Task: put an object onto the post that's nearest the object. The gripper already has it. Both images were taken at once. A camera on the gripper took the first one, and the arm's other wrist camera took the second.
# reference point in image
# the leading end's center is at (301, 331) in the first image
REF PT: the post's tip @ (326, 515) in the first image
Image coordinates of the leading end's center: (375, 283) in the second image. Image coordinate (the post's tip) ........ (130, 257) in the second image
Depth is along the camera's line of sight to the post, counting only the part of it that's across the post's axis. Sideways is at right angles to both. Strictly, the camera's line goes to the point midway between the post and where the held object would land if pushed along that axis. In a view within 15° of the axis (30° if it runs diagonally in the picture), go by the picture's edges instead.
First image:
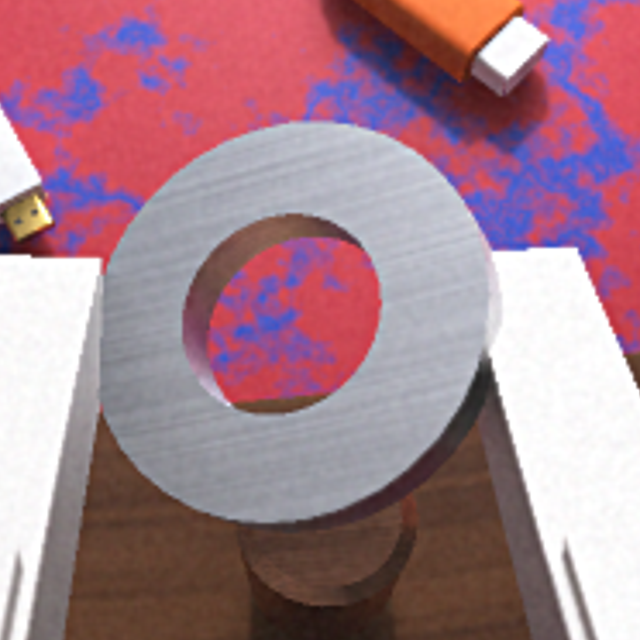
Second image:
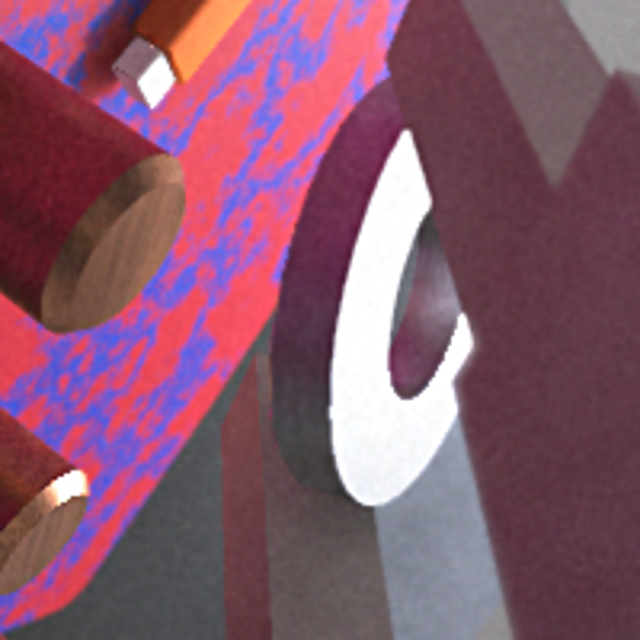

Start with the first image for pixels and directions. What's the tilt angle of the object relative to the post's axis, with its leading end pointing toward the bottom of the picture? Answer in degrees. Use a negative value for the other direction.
-1.9
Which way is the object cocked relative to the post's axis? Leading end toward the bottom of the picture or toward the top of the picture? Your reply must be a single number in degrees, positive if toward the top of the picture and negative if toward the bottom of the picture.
+1.9
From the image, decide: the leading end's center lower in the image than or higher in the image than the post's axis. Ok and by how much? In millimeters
16.0 mm higher
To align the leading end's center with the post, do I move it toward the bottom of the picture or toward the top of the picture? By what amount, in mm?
16.0 mm down
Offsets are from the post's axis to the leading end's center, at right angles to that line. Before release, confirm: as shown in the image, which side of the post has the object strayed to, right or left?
Left
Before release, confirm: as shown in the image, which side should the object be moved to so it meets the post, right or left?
Right
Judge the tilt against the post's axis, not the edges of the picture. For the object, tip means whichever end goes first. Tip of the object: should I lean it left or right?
Left.
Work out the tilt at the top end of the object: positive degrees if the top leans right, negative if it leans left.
-21.7°
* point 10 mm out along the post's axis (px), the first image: (328, 497)
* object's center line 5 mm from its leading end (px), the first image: (283, 316)
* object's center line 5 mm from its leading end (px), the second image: (420, 293)
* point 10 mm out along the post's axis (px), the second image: (211, 314)
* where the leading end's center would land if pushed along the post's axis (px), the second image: (226, 188)
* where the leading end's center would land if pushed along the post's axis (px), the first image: (301, 385)
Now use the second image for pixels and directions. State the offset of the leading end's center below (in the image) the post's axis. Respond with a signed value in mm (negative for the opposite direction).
-11.4
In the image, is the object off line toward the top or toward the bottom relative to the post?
Toward the top
